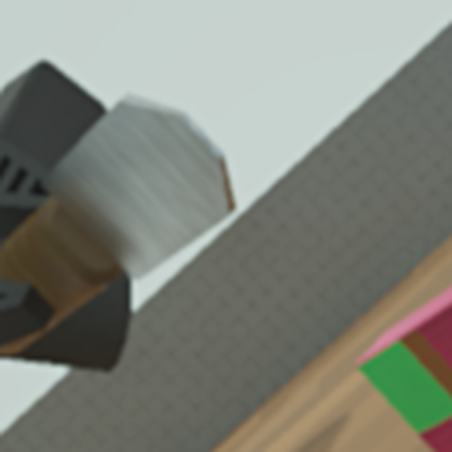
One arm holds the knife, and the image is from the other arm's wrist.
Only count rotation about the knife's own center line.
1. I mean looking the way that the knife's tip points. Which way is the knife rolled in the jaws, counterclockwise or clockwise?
counterclockwise
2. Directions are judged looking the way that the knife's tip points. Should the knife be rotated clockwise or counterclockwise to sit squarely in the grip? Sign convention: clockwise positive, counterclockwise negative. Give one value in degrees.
16
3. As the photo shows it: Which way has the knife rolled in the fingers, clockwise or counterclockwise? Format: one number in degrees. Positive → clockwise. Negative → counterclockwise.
16
